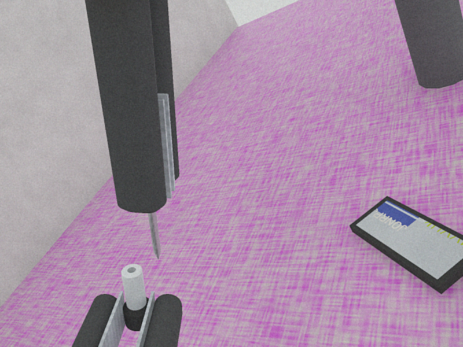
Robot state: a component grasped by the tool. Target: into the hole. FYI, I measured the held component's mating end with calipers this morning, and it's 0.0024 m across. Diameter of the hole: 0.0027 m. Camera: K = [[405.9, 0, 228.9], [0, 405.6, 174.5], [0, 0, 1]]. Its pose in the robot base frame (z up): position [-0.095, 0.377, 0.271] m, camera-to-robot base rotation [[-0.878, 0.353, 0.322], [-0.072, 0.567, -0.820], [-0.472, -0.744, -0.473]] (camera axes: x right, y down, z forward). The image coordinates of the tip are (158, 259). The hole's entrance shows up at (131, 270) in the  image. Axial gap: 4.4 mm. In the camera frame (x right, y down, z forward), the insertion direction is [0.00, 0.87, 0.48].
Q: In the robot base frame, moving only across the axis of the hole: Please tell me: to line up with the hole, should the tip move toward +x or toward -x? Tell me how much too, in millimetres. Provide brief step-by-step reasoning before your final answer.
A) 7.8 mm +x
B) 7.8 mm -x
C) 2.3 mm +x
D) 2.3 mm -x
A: Move to the right ≈ -8.5 mm, along [-0.82, -0.33, -0.47]
Move further from the camera ≈ 2.3 mm, along [0.34, -0.94, 0.07]
x: -8.5 × -0.82 + 2.3 × 0.34 = 7.8 mm
So: A
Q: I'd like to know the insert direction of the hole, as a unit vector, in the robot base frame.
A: [0.46, 0.10, -0.88]
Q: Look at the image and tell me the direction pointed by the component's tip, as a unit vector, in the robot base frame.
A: [0.46, 0.04, -0.88]
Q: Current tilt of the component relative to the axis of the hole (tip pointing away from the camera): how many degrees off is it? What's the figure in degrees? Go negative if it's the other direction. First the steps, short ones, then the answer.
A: If it were straight, the component would be seen about 50° from end-on
It's seen about 47° from end-on
Its tail end leans 50 - 47 = 3° nearer to the camera, so its tip points further from the camera
So: +3
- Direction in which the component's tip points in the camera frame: [0.01, 0.84, 0.54]
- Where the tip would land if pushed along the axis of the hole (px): (159, 269)
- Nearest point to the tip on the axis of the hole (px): (129, 259)
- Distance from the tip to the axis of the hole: 8.8 mm
